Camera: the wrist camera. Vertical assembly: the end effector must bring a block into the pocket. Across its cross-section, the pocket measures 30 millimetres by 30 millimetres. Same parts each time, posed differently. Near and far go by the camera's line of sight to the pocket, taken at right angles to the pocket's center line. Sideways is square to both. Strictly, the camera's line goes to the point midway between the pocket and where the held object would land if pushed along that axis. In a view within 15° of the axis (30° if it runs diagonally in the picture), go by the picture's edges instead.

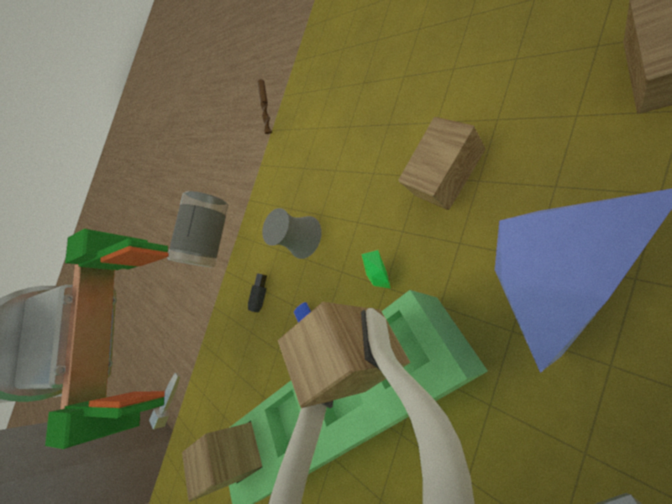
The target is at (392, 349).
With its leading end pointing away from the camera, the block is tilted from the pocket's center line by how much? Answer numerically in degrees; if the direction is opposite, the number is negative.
0
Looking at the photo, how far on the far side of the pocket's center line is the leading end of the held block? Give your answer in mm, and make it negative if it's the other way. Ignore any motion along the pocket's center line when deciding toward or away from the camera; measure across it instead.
0
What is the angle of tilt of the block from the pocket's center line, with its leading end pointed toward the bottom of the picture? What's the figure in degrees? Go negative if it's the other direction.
0
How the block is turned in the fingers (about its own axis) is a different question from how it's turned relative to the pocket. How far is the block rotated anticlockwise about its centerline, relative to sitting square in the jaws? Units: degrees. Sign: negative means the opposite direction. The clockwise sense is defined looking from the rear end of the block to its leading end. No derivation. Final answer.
0
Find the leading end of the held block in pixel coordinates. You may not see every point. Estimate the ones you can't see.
(374, 350)

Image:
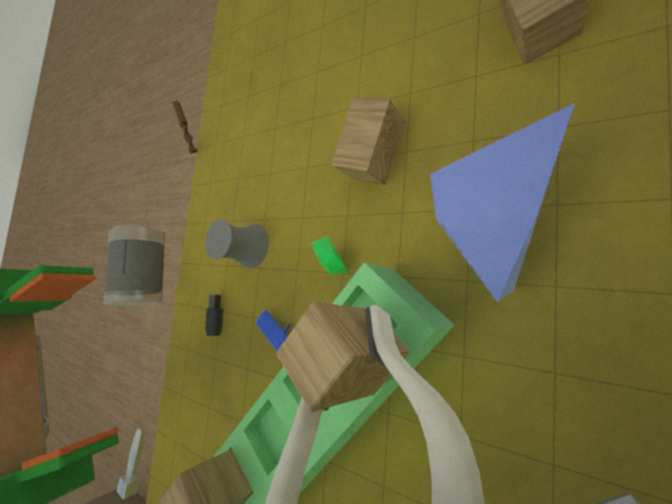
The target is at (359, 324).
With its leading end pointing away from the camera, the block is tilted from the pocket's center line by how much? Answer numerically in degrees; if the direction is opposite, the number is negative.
-4
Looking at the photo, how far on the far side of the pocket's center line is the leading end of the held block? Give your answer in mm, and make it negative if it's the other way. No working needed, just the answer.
-8
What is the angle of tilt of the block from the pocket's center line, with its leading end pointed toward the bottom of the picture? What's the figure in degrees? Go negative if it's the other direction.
6
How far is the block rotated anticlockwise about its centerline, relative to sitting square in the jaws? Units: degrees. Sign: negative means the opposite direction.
15
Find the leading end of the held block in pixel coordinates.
(373, 350)

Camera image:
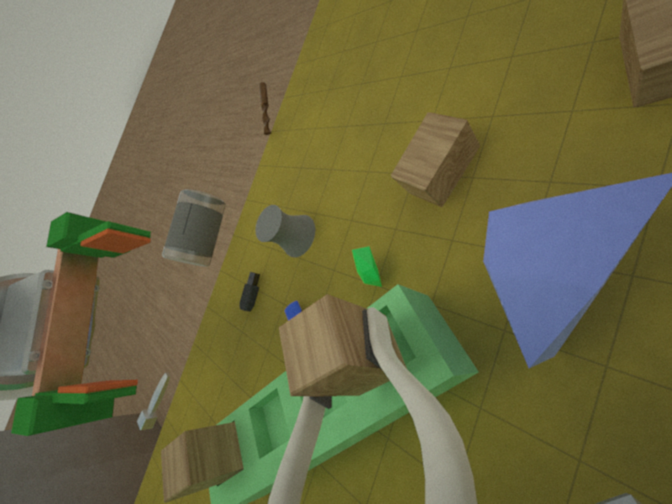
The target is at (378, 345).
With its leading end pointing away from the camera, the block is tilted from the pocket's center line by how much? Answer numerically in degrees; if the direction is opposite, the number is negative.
-1
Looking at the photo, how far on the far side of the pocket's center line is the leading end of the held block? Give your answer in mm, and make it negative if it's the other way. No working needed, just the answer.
-3
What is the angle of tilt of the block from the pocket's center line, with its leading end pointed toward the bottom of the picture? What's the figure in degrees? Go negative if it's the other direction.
5
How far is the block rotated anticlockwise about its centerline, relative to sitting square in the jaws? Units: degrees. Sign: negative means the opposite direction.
-5
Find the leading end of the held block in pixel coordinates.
(373, 355)

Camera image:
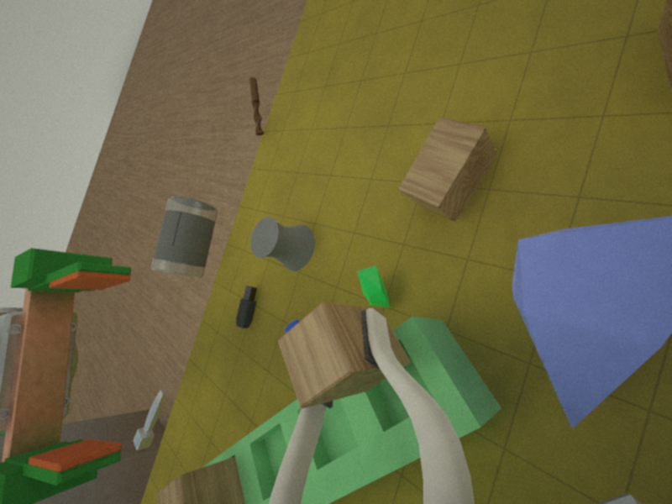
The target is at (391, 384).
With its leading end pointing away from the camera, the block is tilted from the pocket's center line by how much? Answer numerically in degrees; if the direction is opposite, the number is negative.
0
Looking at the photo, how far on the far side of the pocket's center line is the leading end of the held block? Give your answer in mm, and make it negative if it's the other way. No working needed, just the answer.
5
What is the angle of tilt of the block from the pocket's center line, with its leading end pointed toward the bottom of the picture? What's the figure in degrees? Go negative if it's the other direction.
0
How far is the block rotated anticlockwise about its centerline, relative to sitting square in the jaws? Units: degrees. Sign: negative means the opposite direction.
0
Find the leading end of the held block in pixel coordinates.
(374, 349)

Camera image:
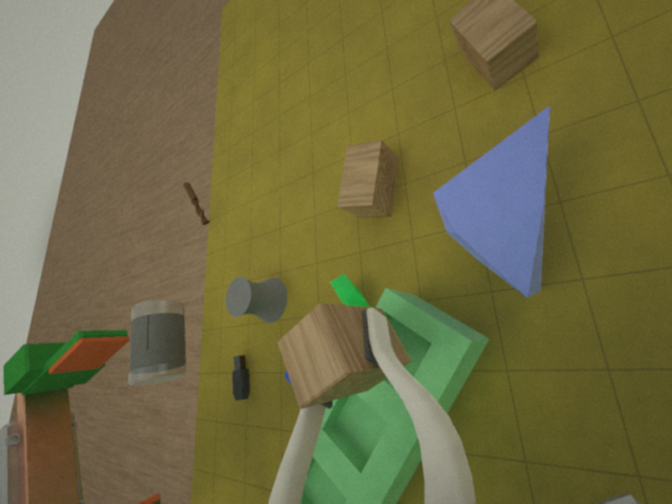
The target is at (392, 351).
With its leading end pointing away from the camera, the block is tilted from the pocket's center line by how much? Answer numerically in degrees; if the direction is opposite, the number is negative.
-4
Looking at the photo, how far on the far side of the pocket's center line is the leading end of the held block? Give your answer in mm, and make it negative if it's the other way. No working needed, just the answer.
3
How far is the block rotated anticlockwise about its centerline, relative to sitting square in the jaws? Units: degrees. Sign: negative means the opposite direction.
0
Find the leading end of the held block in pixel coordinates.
(375, 349)

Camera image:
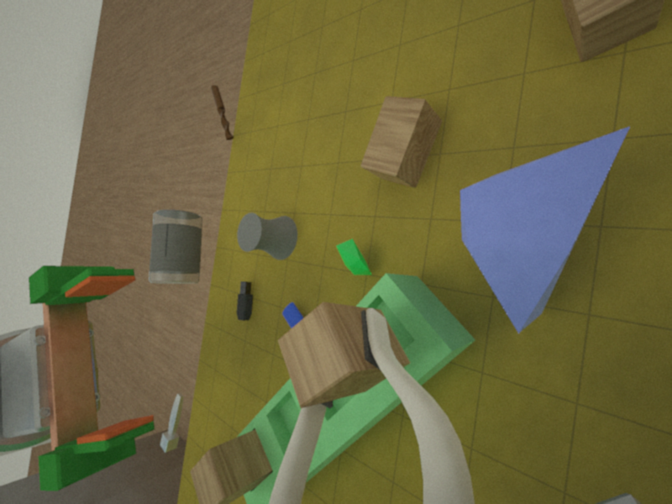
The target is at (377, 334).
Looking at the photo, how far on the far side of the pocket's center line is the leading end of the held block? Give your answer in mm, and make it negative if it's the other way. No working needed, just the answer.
-4
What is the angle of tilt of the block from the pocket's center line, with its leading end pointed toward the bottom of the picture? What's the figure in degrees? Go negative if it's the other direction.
6
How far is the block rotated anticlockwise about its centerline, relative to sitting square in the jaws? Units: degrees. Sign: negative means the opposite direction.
0
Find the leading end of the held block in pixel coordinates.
(374, 350)

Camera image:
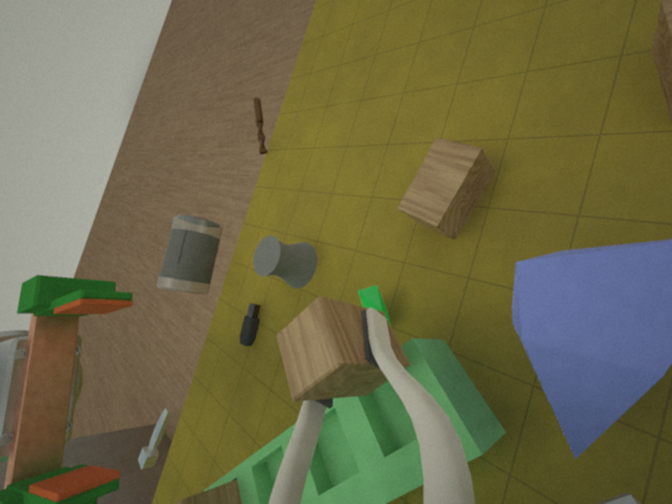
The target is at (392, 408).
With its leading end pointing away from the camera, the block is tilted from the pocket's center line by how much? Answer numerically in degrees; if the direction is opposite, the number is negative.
-3
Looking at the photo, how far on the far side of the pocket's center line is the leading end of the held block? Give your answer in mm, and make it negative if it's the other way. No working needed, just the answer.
1
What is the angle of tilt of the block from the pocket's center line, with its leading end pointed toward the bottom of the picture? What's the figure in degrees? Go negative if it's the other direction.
4
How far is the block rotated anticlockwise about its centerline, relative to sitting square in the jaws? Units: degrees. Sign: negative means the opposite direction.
0
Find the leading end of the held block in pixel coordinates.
(375, 352)

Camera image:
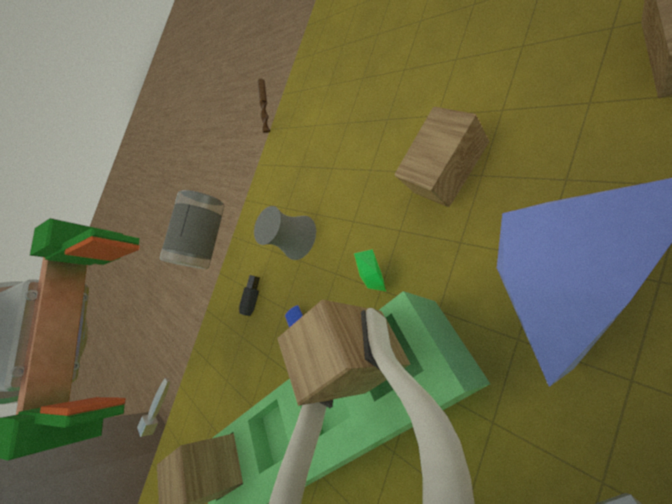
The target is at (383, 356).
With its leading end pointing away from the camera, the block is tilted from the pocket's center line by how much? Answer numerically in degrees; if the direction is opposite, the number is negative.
0
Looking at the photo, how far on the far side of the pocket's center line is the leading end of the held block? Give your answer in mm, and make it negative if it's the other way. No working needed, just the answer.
3
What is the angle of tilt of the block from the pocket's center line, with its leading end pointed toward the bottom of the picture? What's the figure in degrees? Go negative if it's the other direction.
0
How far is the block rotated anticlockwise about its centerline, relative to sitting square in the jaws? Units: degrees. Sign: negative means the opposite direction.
0
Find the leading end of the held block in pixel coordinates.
(374, 351)
